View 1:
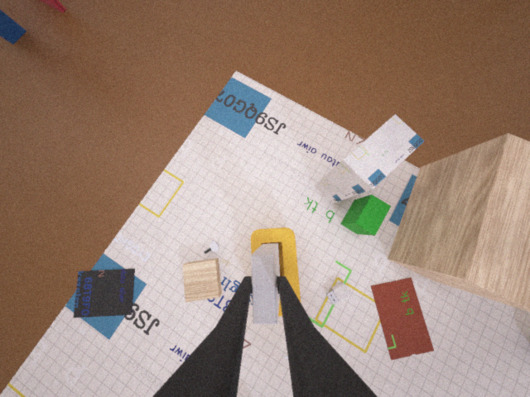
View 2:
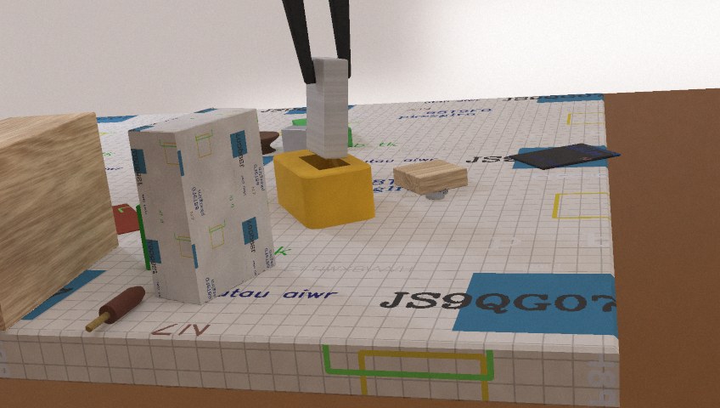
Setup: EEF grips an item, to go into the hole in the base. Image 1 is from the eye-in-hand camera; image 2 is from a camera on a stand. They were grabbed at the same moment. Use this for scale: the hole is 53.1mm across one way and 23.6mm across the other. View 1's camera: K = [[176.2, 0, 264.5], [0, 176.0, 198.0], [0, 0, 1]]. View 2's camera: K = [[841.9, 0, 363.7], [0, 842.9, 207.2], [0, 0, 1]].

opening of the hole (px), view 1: [273, 266]
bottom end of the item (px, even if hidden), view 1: [271, 265]
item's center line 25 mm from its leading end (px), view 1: [269, 271]
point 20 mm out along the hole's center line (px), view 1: [273, 271]
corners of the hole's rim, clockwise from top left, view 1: [261, 243], [281, 241], [285, 291], [264, 292]
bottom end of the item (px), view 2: [326, 154]
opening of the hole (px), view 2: [323, 160]
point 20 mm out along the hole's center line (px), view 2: [321, 133]
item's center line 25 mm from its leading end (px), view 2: [326, 119]
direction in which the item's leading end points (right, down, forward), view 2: [-0.01, 0.98, 0.21]
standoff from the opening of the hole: 5.2 mm
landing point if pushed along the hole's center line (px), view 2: [327, 161]
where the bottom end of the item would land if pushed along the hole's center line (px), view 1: [271, 264]

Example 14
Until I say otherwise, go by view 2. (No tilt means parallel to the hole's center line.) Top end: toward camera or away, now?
away

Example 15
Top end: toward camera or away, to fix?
toward

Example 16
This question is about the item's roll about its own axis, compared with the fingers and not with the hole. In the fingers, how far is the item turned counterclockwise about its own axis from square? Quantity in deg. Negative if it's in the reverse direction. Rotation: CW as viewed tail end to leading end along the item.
3

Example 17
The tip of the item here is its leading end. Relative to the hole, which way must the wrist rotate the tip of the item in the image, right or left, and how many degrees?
Right, 6 degrees

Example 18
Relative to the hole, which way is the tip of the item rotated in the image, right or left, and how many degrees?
Left, 6 degrees

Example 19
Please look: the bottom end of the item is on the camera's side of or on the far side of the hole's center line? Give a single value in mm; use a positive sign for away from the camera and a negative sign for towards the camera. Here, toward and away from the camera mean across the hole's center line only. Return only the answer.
-2.0

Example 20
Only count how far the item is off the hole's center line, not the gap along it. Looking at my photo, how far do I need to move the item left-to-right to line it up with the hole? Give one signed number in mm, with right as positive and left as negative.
-2.6 mm

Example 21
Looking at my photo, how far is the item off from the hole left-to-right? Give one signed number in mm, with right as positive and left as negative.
+2.6 mm

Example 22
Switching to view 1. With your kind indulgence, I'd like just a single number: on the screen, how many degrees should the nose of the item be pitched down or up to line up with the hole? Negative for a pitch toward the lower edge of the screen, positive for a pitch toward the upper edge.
-2°

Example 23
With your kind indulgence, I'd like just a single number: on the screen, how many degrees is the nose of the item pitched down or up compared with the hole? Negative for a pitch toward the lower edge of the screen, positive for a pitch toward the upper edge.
+2°
